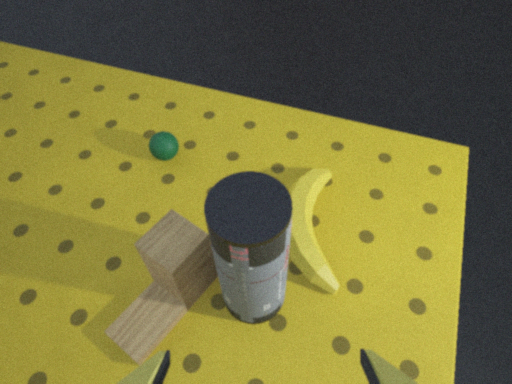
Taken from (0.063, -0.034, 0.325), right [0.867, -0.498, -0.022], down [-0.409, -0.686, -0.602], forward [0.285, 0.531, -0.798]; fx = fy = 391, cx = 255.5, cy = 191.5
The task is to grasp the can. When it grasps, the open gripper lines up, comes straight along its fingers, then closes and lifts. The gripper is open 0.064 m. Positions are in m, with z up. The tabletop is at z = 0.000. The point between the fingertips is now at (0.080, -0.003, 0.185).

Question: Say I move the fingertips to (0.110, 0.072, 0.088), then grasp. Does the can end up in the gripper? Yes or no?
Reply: No

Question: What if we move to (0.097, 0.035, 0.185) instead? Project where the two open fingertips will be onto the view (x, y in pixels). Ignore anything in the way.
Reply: (173, 248) and (332, 247)

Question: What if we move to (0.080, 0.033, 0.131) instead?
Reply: (163, 319) and (292, 318)

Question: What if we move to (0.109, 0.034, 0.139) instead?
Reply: (213, 285) and (340, 284)
